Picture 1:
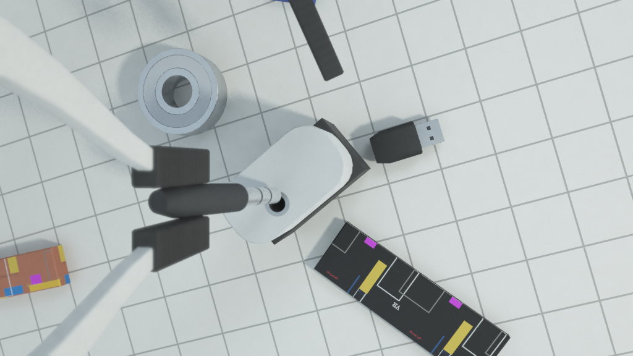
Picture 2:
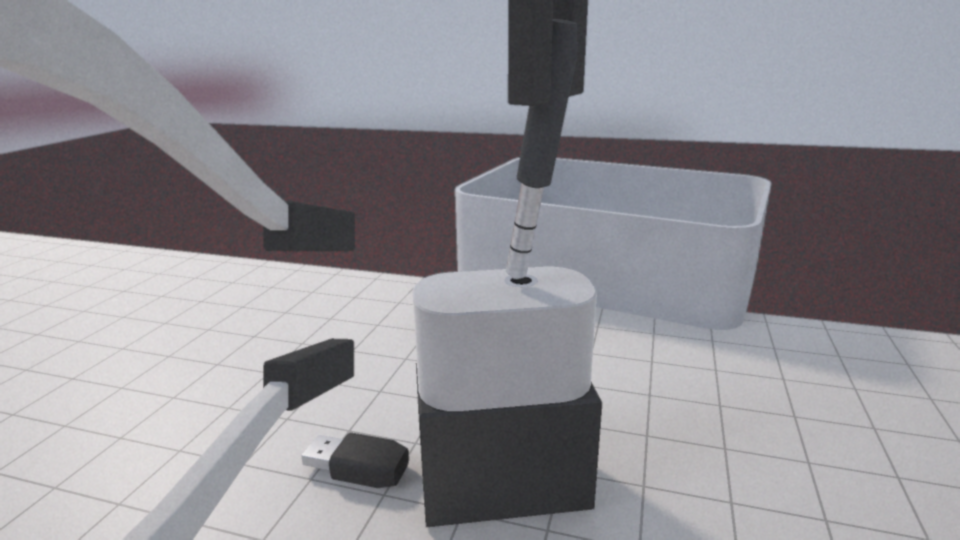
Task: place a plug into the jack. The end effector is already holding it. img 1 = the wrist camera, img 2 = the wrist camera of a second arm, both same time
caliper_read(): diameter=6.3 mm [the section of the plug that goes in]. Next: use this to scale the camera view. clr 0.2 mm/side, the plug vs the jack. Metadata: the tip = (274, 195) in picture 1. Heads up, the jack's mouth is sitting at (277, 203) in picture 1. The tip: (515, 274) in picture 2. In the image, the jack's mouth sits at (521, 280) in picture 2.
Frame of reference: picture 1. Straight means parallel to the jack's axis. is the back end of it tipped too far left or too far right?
left
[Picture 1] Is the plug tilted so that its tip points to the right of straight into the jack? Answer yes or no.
yes
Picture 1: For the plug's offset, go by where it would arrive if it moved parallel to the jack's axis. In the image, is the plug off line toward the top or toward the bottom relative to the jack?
Toward the top
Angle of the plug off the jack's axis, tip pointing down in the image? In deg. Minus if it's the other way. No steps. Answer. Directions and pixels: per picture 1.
2
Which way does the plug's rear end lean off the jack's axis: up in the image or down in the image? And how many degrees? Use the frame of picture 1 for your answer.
up, 2 degrees
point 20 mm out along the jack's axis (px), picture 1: (263, 208)
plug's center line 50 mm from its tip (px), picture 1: (202, 199)
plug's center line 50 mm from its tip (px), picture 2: (547, 107)
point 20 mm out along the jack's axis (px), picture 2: (521, 217)
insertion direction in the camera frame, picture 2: [0.01, 0.92, 0.38]
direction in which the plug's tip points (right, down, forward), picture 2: [-0.13, 0.85, 0.50]
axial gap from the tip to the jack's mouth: 3 mm
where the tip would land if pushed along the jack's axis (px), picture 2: (515, 284)
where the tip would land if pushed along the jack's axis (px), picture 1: (276, 194)
